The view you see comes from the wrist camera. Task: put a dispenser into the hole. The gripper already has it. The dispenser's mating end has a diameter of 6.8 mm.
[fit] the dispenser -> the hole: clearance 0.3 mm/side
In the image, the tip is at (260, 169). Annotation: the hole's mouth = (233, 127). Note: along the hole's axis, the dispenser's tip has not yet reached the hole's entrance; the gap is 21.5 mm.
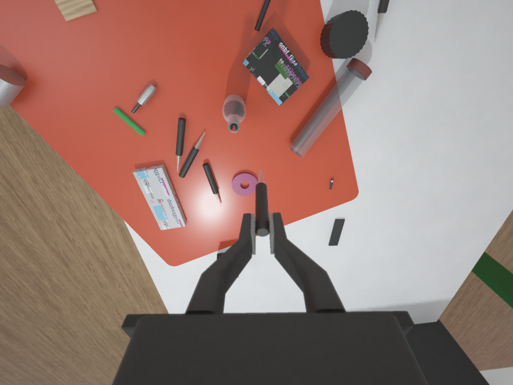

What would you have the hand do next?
Tilt the dispenser's tail end 5° to the right and 4° nearer to the camera, pivoting on its tip. Move the dispenser 19.7 mm to the left and 36.6 mm nearer to the camera. Then slide it straight in.
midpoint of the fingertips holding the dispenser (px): (262, 223)
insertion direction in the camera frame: [-0.08, -0.52, 0.85]
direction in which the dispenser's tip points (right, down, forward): [0.01, -0.59, 0.81]
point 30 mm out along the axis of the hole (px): (233, 137)
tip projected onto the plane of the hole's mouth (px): (258, 160)
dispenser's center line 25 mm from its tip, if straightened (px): (263, 182)
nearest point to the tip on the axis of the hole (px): (233, 134)
